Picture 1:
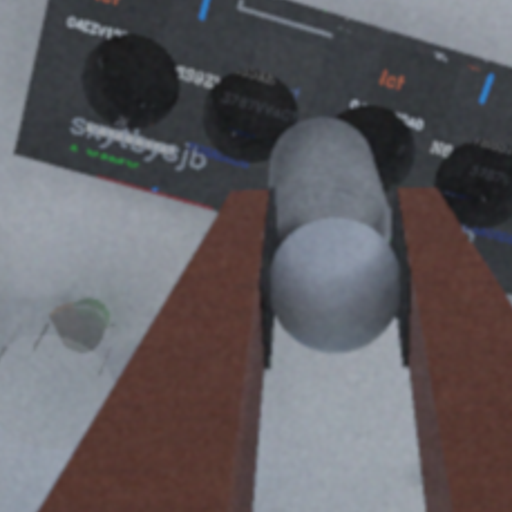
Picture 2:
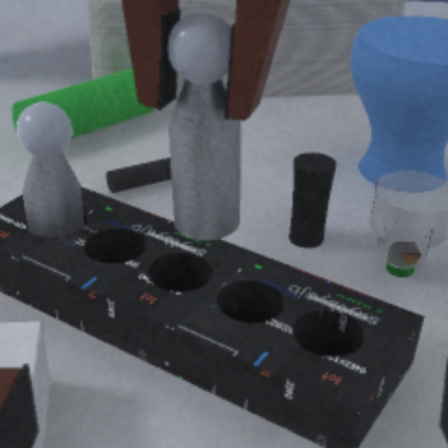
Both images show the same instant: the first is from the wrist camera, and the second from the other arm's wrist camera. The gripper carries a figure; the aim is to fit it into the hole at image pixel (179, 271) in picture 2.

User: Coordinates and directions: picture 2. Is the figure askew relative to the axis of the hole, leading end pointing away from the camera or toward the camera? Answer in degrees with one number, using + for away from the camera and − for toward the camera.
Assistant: +2

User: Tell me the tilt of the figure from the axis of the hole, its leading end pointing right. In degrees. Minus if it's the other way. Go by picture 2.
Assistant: +2

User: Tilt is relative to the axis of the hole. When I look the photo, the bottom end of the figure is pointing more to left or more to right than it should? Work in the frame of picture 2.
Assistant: right

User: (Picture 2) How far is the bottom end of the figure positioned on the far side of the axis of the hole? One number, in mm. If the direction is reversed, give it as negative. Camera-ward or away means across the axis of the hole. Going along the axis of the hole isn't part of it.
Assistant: -9
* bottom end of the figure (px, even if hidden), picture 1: (321, 166)
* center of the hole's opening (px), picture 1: (367, 151)
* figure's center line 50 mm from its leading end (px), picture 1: (331, 253)
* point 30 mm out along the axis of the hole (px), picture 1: (374, 193)
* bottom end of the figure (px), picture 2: (207, 222)
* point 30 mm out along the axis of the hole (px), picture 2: (179, 204)
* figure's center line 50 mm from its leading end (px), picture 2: (203, 87)
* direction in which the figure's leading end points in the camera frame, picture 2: [0.01, 0.77, 0.64]
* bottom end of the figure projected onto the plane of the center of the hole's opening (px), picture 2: (205, 286)
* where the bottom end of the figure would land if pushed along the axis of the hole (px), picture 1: (320, 129)

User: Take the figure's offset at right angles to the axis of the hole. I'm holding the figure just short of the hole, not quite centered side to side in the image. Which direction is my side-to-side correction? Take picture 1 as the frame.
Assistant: Rightward.
